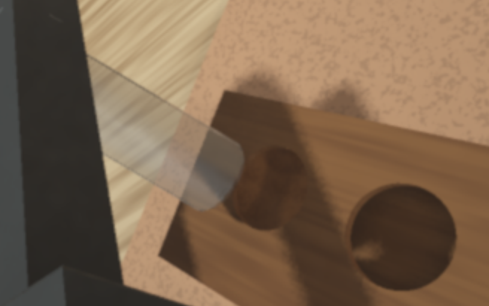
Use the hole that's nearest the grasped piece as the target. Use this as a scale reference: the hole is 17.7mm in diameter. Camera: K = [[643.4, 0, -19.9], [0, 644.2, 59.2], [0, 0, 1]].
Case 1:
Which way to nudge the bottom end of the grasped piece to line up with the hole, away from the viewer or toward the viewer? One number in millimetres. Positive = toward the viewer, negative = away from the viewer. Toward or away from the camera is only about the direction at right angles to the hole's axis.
1
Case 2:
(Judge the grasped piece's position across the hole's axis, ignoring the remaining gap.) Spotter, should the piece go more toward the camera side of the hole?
Yes
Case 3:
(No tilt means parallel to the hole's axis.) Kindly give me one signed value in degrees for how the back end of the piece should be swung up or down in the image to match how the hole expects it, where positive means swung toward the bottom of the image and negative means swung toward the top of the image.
+7°
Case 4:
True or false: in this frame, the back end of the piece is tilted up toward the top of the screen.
True
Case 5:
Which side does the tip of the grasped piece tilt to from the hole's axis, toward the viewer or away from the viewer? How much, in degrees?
Toward, 19 degrees
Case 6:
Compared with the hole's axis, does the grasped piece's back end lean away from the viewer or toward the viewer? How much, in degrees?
Away, 19 degrees
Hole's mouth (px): [267, 187]
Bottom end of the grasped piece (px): [220, 178]
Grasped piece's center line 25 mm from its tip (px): [112, 114]
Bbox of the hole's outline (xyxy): [232, 146, 307, 230]
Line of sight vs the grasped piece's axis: 64 degrees
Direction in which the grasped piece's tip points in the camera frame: [0.86, 0.51, 0.06]
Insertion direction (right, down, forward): [0.84, 0.38, 0.38]
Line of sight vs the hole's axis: 41 degrees
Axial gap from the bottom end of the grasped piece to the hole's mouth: 11 mm
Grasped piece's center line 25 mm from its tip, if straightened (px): [124, 136]
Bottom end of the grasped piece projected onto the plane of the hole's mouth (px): [259, 195]
